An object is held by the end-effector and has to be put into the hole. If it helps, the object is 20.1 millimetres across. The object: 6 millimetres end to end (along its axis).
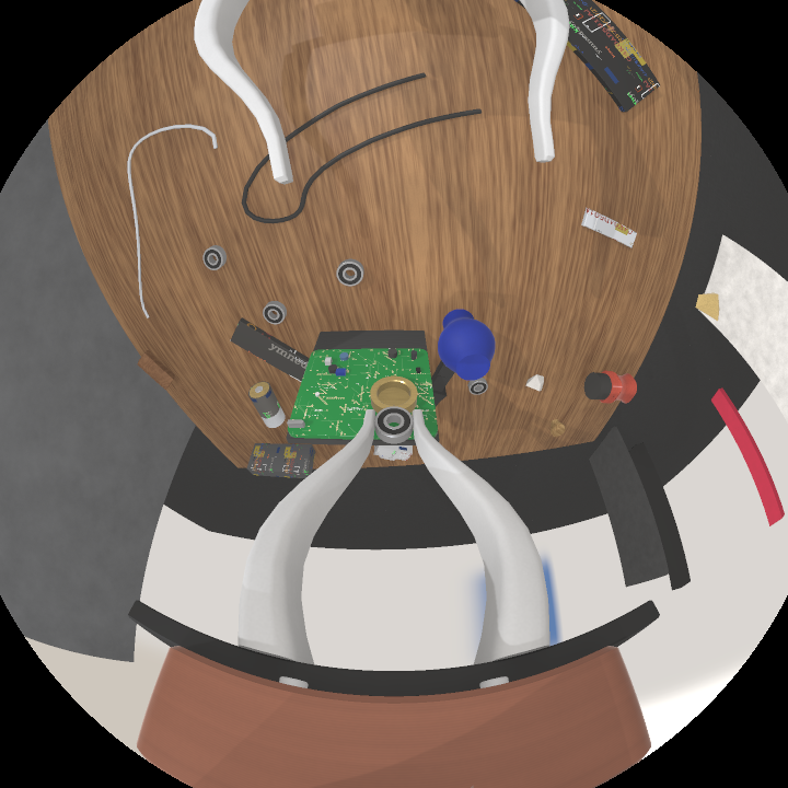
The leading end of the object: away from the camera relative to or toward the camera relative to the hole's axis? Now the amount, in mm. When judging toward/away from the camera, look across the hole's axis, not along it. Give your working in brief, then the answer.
Leading end at (394, 427), hole at (393, 392)
Gap along the axis ≈ 1.3 mm
Pushed straight in, it lands at (394, 429)
Its miss has a component of 37.1 px toward the camera
Scale that way ≈ 1.35 px/mm
Offset = 37.1 / 1.35 = 27.5 mm
Answer: toward, 27.5 mm

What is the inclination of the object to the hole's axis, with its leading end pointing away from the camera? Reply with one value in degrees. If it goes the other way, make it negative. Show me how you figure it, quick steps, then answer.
Leading end at (394, 427)
10 mm back along its center line: (393, 416)
If it were straight, that would be at (394, 416)
The difference has a component of 0.0 px toward the camera
At about 1.55 px/mm, that's 0.0 / 1.55 = 0.0 mm
Its tail end leans asin(0.0 / 10) = 0° that way
Answer: 0

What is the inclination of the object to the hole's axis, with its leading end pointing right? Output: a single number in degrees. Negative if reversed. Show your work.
Leading end at (394, 427)
10 mm back along its center line: (393, 416)
If it were straight, that would be at (394, 416)
The difference has a component of 0.0 px left
At about 1.98 px/mm, that's 0.0 / 1.98 = 0.0 mm
Its tail end leans asin(0.0 / 10) = 0° that way
Answer: 0
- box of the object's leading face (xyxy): [375, 413, 412, 443]
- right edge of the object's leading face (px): (412, 427)
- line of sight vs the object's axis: 36°
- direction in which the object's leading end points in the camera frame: [0.00, 0.69, 0.73]
